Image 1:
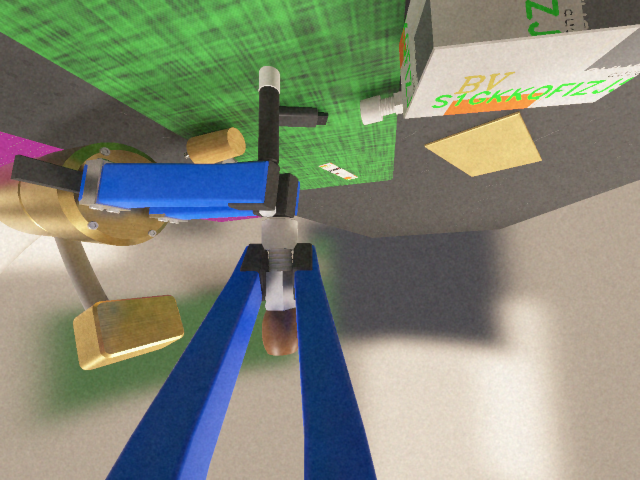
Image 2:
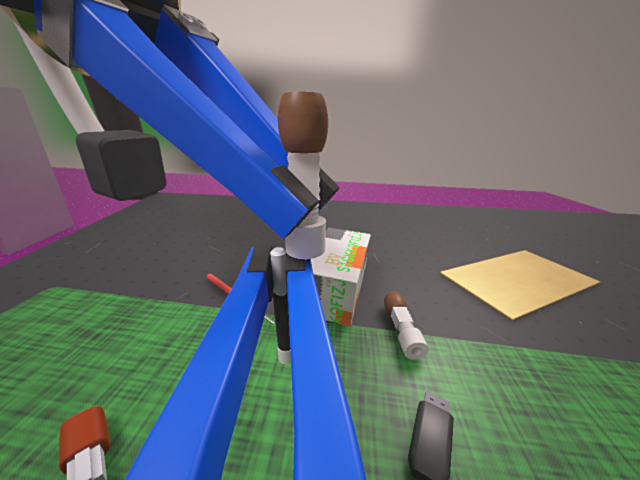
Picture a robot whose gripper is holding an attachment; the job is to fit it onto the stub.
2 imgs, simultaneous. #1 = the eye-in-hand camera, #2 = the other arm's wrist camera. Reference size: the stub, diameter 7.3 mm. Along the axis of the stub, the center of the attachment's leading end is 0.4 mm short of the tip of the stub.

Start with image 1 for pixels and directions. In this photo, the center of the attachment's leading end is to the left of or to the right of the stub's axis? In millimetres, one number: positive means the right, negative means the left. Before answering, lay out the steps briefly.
Leading end at [279, 221], stub at [267, 215]
Gap along the axis ≈ 0.4 mm
Pushed straight on, it lands at [279, 221]
Its miss has a component of 12.0 px to the right
Scale that way ≈ 2.11 px/mm
Offset = 12.0 / 2.11 = 5.7 mm
Final answer: 5.7
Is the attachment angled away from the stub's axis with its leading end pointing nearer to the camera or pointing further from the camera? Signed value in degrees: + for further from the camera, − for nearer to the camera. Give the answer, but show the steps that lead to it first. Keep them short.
If it were straight, the attachment would be seen about 79° from end-on
It's seen about 78° from end-on
Its tail end leans 79 - 78 = 1° nearer to the camera, so its leading end points further from the camera
Final answer: 1
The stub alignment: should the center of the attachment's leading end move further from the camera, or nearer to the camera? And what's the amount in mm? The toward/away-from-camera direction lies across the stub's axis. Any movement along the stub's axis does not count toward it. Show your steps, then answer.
Image 1: leading end at [279, 221], stub at [267, 215]
Image 2: leading end at [305, 250], stub at [278, 249]
Let g be the gap along the axis, d the offset away from image 1's camera, and s the offset to the right in image 1
s ≈ 5.7 mm
In image 1 it looks 2.9 mm out along the axis: 0.98 g + 0.22 d - 0.01 s = 2.9
In image 2 it looks 12.4 mm across the axis (right is positive): 0.73 d + 0.68 s = 12.4
Solving: g = 0.4 mm, d = 11.7 mm
Final answer: 11.7 mm nearer
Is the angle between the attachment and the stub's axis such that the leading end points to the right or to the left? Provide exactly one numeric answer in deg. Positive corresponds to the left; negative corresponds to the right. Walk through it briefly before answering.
Leading end at [279, 221]
50 mm back along its center line: [281, 323]
If it were straight, that would be at [278, 323]
The difference has a component of 2.9 px to the right
At about 2.11 px/mm, that's 2.9 / 2.11 = 1.4 mm
Its tail end leans asin(1.4 / 50) = 2° that way, so its leading end points to the left
Final answer: 2
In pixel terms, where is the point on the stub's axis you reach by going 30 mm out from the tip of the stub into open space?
[266, 282]
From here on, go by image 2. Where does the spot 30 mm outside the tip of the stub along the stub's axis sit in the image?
[272, 185]
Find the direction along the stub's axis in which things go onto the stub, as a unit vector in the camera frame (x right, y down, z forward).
[0.00, 0.90, 0.43]
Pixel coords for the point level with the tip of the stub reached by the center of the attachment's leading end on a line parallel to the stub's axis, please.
[305, 250]
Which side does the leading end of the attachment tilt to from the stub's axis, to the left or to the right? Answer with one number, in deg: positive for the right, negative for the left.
-1
